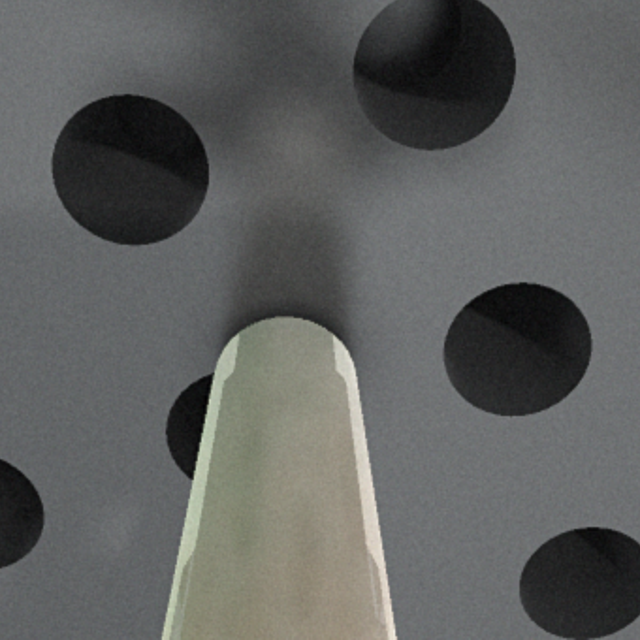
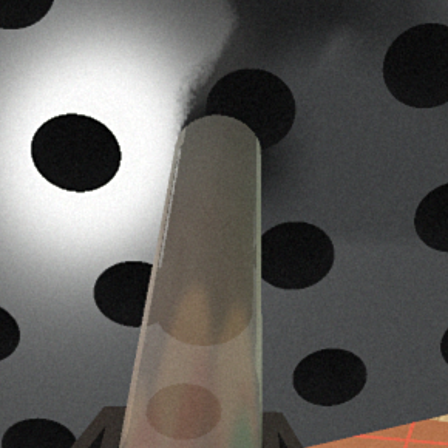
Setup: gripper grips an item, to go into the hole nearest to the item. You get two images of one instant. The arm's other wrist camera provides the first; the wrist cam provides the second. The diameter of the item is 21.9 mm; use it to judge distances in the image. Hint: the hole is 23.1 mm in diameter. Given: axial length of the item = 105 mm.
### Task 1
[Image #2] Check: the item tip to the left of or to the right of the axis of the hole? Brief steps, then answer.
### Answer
Tip at (218, 150), hole at (250, 110)
Gap along the axis ≈ 2.3 mm
Pushed straight in, it lands at (218, 146)
Its miss has a component of 31.1 px to the left
Scale that way ≈ 3.9 px/mm
Offset = 31.1 / 3.9 = 8.0 mm
So: left

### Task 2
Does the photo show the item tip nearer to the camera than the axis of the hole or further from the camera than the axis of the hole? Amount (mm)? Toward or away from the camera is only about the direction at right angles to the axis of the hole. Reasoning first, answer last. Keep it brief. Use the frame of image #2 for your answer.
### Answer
Image #2: tip at (218, 150), hole at (250, 110)
Image #1: tip at (285, 381), hole at (237, 434)
Let g be the gap along the axis, d the offset away from image #2's camera, and s the offset to the right in image #2
s ≈ -8.0 mm
In image #2 it looks 10.2 mm out along the axis: 0.4 g + 0.91 d + 0.05 s = 10.2
In image #1 it looks -8.7 mm out along the axis: 0.53 g - 0.84 d + 0.12 s = -8.7
Solving: g = 2.3 mm, d = 10.6 mm
So: 10.6 mm further

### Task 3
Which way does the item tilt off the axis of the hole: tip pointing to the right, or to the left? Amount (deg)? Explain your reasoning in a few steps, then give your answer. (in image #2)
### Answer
Tip at (218, 150)
50 mm back along its center line: (206, 279)
If it were straight, that would be at (209, 264)
The difference has a component of 2.7 px to the left
At about 5.07 px/mm, that's 2.7 / 5.07 = 0.5 mm
Its rear end leans asin(0.5 / 50) = 1° that way, so its tip points to the right
So: 1° right

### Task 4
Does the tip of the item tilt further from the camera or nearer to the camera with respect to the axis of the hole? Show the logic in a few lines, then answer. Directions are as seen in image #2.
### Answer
If it were straight, the item would be seen about 27° from end-on
It's seen about 31° from end-on
Its rear end leans 31 - 27 = 4° further from the camera, so its tip points nearer to the camera
So: nearer
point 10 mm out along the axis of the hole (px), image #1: (233, 470)
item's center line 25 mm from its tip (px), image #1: (283, 464)
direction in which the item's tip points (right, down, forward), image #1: [-0.01, -0.23, 0.97]
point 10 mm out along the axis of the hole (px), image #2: (250, 127)
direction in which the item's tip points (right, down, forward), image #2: [-0.06, -0.48, 0.87]
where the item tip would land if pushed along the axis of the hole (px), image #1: (285, 374)
